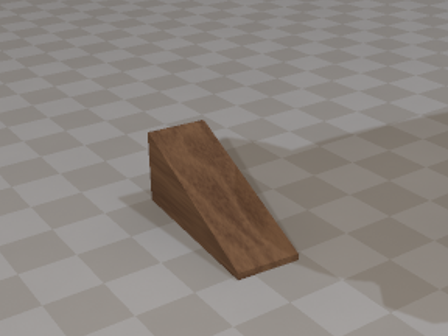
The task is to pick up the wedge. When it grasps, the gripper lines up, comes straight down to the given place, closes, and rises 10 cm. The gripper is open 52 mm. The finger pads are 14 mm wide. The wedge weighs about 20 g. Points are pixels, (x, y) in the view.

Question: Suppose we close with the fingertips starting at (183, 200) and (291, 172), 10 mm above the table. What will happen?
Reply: A finger hits the wedge on the way in.
